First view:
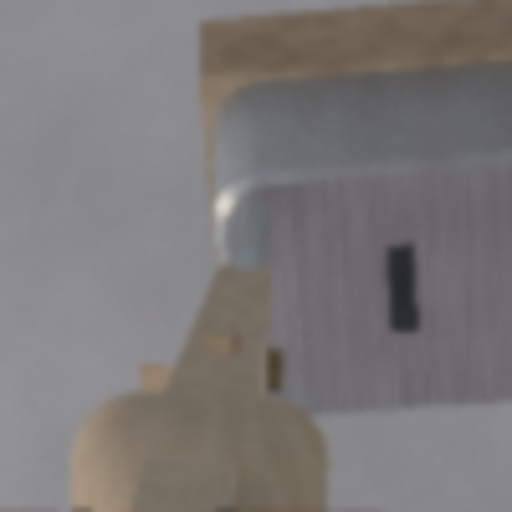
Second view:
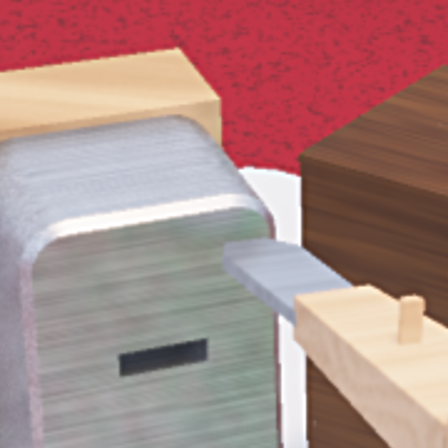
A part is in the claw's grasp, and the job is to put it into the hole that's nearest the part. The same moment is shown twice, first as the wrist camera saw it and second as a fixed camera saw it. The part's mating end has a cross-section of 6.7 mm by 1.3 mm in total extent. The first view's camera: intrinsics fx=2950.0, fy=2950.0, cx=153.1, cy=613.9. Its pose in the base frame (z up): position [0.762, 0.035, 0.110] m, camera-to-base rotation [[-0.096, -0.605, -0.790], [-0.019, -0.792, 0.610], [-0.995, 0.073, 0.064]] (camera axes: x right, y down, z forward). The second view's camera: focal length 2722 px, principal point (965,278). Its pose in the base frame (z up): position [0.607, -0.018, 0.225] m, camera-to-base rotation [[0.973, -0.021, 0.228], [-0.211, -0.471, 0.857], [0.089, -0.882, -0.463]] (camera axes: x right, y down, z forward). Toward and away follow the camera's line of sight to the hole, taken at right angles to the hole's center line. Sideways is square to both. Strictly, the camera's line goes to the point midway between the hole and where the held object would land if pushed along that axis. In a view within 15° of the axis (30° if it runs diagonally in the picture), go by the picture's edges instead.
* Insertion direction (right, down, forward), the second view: [-0.52, -0.44, 0.73]
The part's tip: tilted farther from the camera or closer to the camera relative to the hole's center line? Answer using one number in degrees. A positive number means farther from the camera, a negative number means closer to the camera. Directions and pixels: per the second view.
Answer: 1
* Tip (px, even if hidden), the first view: (260,231)
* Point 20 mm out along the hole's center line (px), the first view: (418,415)
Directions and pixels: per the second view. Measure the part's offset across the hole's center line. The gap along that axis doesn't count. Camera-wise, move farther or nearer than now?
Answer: Farther
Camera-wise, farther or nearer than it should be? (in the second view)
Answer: Nearer
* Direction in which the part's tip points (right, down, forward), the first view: [0.10, -0.46, 0.88]
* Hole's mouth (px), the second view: (163,357)
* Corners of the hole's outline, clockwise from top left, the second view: (118,354), (207,337), (208,360), (119,377)
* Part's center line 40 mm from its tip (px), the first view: (216,444)
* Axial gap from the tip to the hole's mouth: 2 mm
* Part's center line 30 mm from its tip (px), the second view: (411,374)
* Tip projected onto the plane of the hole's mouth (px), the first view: (259,220)
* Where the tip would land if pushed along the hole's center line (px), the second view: (237,234)
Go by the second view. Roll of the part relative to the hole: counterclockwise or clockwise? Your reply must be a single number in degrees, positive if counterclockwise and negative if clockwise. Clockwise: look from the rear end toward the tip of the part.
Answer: -6
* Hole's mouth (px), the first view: (402,288)
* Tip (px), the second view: (244,244)
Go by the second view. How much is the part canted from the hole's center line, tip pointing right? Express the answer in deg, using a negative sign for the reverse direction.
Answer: -8
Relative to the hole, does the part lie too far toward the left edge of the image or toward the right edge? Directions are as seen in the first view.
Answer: It lies too far toward the left edge.
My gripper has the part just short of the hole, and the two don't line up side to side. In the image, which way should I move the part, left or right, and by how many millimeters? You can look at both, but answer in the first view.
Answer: Right, 11 mm
